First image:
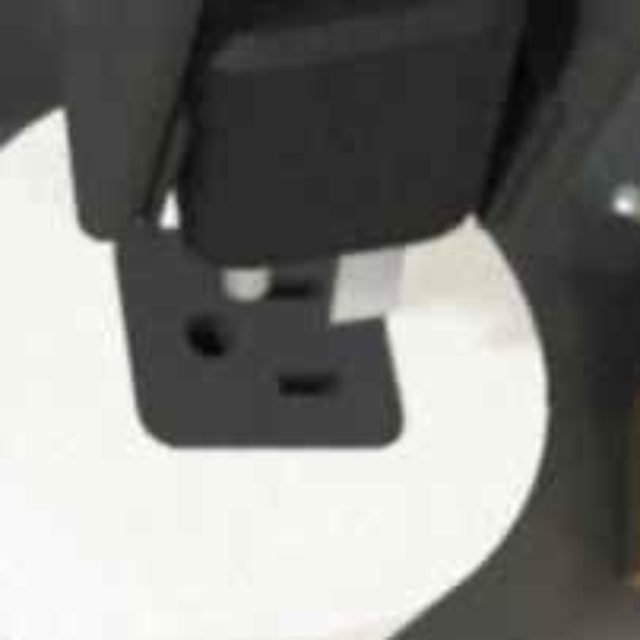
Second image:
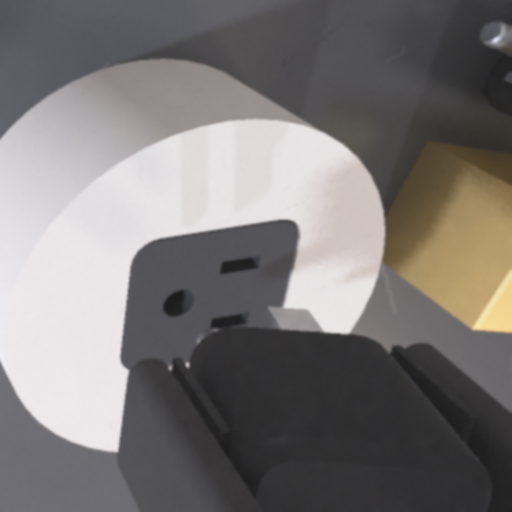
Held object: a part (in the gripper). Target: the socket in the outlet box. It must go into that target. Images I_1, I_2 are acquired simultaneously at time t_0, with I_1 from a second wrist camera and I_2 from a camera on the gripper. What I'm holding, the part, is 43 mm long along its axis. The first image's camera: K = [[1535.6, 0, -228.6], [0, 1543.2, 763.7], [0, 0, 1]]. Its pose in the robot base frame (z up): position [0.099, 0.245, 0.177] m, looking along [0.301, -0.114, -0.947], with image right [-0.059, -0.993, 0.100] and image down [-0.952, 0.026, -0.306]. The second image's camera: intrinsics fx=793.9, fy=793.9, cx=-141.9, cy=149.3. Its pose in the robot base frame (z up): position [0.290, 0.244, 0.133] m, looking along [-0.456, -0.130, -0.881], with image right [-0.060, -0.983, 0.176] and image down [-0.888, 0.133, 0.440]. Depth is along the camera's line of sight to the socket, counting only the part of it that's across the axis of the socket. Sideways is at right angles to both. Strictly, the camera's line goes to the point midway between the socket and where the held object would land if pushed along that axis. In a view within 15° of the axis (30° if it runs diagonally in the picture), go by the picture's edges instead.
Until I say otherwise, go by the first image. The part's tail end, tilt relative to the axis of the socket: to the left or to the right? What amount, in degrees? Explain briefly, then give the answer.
Tip at [302, 276]
30 mm back along its center line: [328, 49]
If it were straight, that would be at [444, 74]
The difference has a component of 109.8 px to the left
At about 11.04 px/mm, that's 109.8 / 11.04 = 9.9 mm
Its tail end leans asin(9.9 / 30) = 19° that way, so its tip points to the right
So: left, 19°
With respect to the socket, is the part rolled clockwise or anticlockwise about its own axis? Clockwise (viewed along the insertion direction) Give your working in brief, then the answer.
Across its tip, its midline runs from [224, 288] to [381, 264]
Matched to the socket, that would run from [225, 291] to [380, 261]
So it's rolled about 3° clockwise
So: clockwise
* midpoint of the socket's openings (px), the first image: [258, 335]
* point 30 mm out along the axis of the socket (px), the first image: [381, 159]
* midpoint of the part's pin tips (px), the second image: [247, 341]
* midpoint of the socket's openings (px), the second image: [208, 298]
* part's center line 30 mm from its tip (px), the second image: [316, 466]
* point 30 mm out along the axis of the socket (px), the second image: [323, 420]
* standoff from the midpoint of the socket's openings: 11.7 mm
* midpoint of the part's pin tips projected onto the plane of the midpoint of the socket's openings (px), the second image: [208, 299]
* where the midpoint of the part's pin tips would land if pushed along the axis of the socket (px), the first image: [259, 337]
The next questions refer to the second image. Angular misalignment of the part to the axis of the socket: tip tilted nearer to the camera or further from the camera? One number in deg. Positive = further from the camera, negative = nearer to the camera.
+18
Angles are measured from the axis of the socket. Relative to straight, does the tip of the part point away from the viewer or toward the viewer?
away
